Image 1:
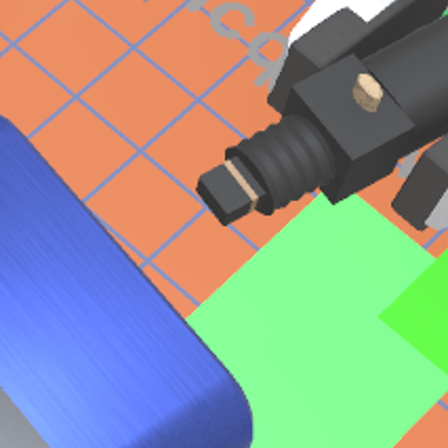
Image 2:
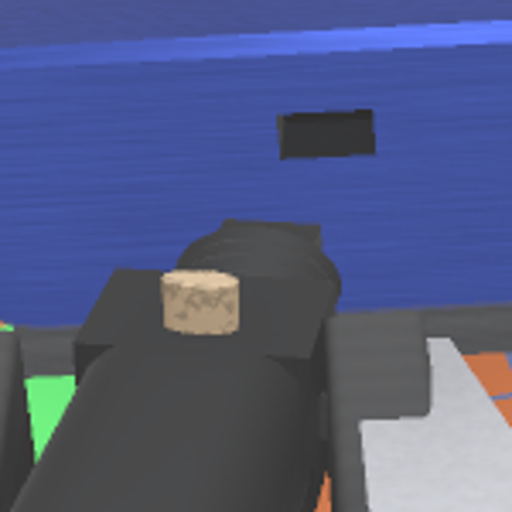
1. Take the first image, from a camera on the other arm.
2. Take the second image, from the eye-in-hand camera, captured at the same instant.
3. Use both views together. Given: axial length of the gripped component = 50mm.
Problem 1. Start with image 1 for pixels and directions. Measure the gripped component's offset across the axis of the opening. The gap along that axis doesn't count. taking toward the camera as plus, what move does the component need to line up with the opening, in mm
-2.3 mm

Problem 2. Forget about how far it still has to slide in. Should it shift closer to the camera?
No

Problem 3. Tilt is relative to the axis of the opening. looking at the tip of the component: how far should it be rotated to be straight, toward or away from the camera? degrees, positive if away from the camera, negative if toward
-8°

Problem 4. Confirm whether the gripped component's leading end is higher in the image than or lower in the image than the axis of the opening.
lower

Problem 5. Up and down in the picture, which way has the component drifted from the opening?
Down

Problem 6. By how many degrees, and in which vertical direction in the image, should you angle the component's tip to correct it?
4° down

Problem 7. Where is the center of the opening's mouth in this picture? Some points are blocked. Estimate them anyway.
(93, 255)

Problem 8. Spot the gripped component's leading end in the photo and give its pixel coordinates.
(210, 201)

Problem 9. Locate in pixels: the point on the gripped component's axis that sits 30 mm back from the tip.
(383, 108)

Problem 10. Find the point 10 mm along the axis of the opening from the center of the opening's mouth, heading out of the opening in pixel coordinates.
(145, 221)

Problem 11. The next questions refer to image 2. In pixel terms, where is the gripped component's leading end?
(273, 242)

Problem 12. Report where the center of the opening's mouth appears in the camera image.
(326, 134)

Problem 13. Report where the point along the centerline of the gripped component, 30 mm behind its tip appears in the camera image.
(188, 449)

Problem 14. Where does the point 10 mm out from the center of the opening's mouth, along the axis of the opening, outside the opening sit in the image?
(322, 193)

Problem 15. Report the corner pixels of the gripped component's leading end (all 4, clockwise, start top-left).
(224, 217), (322, 223), (322, 267), (226, 261)

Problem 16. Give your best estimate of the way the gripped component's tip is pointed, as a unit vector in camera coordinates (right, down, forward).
[0.09, -0.44, 0.89]

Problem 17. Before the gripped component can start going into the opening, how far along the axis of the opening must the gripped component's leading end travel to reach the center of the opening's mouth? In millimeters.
19.3 mm

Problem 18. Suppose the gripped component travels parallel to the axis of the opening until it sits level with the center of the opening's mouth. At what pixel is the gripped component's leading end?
(285, 122)

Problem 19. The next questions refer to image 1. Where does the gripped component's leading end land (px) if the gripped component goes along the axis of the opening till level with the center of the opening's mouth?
(109, 267)
